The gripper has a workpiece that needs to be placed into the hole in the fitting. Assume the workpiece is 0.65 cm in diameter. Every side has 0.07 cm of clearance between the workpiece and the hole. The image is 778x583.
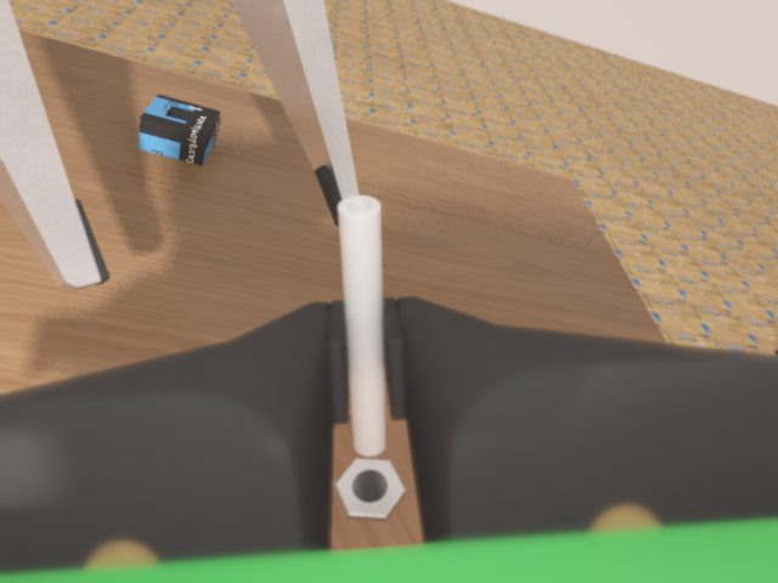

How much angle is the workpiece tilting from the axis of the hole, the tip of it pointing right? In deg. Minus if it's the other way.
-1
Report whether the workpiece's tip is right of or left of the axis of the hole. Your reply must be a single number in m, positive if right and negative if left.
0.0005
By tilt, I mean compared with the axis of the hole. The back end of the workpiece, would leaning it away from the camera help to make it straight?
No
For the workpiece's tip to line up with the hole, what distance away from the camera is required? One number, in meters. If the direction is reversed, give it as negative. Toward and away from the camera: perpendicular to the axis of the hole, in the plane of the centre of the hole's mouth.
-0.0008
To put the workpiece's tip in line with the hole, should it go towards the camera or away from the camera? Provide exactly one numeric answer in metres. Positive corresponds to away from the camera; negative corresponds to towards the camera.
-0.0008
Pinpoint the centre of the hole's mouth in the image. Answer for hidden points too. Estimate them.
(369, 485)
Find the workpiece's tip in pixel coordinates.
(369, 443)
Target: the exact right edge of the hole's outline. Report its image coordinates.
(387, 484)
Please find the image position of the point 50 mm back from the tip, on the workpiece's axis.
(360, 236)
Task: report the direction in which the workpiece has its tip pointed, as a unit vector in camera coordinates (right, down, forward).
[0.01, 0.79, 0.61]
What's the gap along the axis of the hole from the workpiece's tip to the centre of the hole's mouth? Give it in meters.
0.0160 m
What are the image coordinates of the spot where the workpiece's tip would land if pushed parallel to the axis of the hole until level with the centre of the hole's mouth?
(372, 482)
